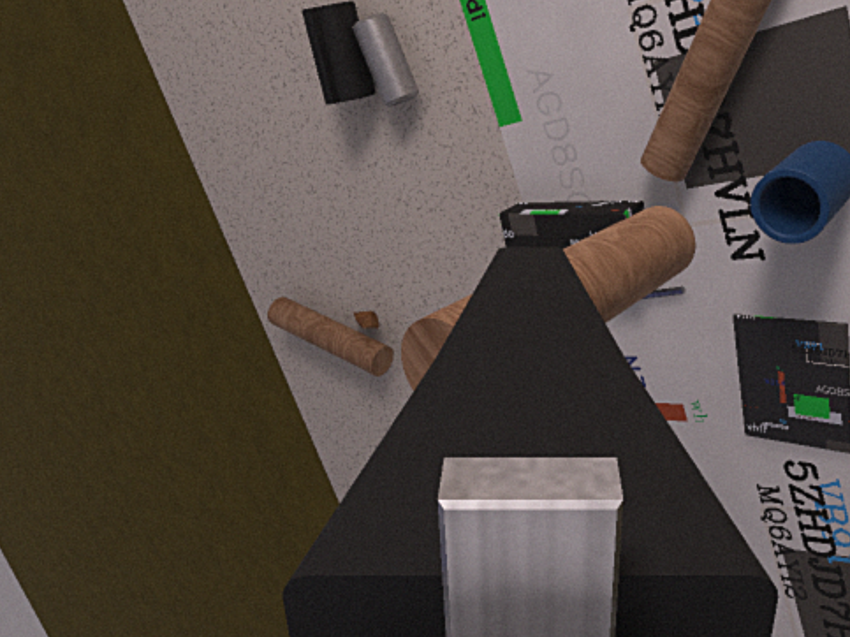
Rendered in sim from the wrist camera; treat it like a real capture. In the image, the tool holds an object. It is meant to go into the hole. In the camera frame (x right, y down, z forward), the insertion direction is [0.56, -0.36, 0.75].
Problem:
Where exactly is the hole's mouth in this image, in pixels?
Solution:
[788, 207]
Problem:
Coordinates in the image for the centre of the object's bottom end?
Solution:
[661, 241]
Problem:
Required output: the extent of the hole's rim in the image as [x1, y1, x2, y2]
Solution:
[758, 177, 819, 236]
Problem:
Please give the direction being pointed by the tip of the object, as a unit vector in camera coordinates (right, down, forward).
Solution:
[0.57, -0.28, 0.77]
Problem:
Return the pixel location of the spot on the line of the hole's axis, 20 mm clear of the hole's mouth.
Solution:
[771, 223]
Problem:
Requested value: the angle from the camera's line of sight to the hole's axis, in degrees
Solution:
25
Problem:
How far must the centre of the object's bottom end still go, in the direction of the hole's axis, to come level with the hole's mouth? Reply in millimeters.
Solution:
86.5 mm
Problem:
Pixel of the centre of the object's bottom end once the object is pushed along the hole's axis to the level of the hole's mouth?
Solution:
[755, 167]
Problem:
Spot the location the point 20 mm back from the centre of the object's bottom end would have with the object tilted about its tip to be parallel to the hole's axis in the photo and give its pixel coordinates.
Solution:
[632, 264]
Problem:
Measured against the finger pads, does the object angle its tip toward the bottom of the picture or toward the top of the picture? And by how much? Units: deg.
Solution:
4° down
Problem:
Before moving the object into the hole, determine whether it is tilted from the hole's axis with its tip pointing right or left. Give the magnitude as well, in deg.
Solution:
1° right
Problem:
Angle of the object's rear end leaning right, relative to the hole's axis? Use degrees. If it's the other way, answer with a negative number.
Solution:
-1
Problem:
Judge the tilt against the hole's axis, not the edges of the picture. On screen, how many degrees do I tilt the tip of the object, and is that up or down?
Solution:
5°, up
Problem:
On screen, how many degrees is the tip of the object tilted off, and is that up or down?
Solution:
5°, down
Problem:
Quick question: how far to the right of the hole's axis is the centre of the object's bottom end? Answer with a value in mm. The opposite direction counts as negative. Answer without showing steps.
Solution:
-14.9
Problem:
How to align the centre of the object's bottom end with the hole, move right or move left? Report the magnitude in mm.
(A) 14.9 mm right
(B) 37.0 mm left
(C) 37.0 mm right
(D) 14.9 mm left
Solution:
A
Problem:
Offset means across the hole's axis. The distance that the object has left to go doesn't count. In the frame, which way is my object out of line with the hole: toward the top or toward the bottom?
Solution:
top
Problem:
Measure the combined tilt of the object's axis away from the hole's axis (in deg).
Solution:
5
